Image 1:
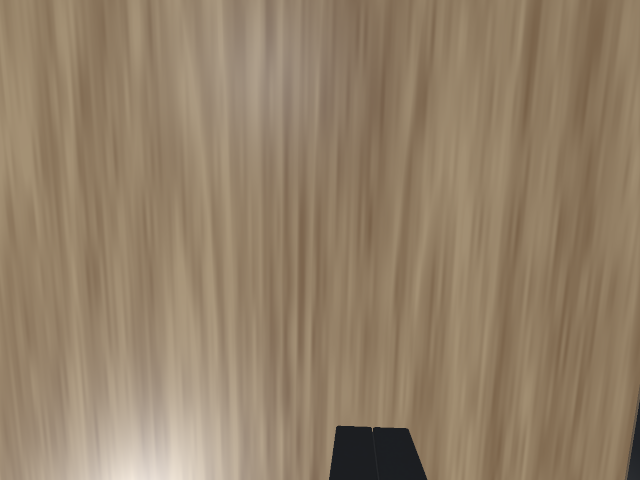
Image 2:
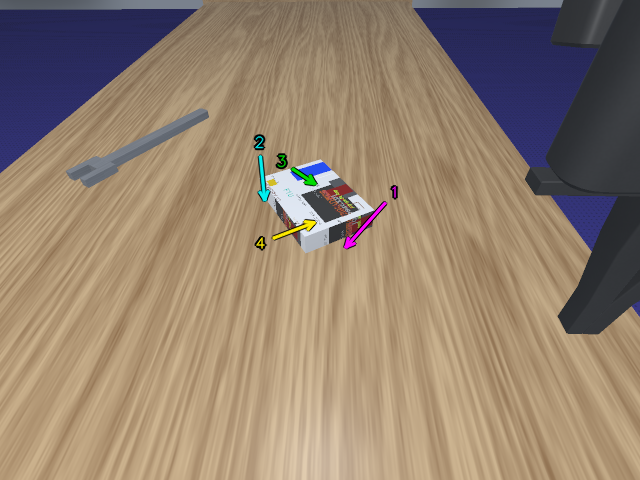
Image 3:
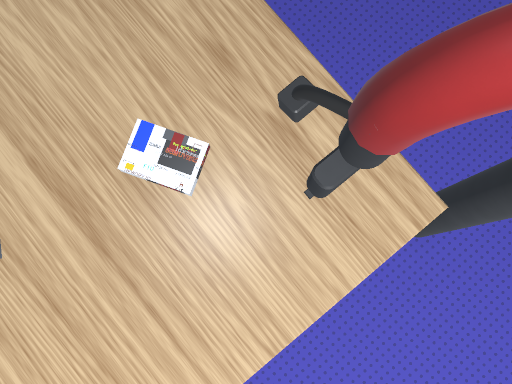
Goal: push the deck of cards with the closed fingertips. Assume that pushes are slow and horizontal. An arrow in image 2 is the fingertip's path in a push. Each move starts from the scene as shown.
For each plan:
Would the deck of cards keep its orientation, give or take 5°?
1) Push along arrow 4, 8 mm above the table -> No
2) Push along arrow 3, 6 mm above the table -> No
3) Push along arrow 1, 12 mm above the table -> No
